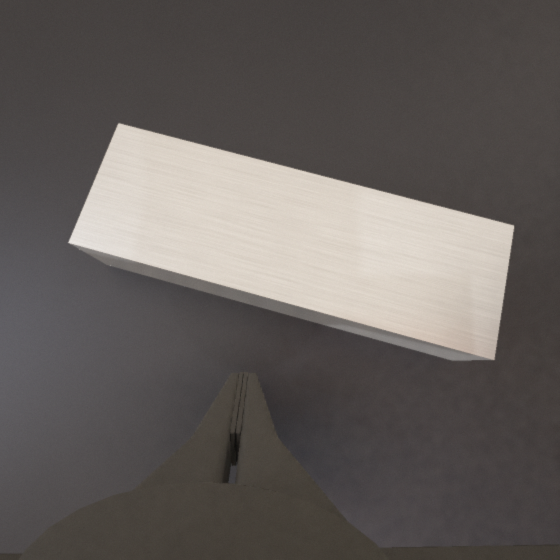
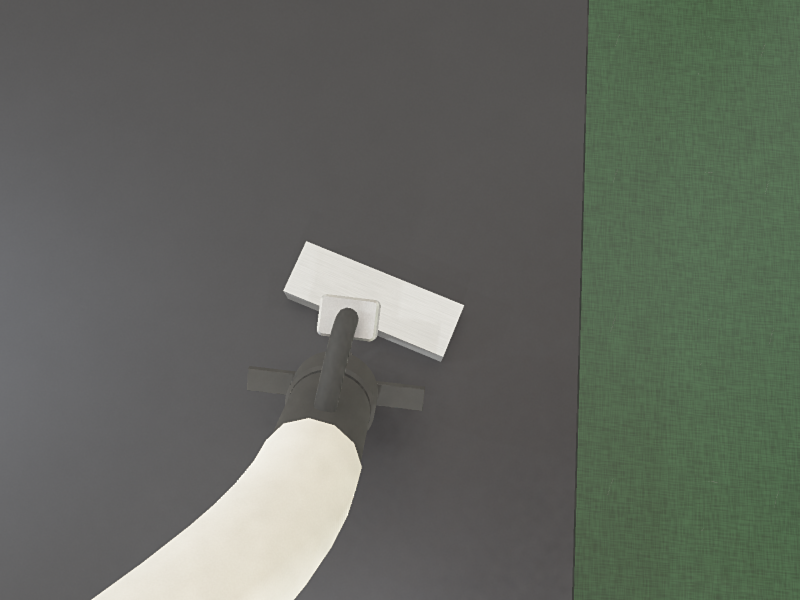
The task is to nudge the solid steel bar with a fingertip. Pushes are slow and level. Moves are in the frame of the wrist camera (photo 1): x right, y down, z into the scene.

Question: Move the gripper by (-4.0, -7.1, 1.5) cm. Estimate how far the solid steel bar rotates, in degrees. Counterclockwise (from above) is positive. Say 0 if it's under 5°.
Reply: -21
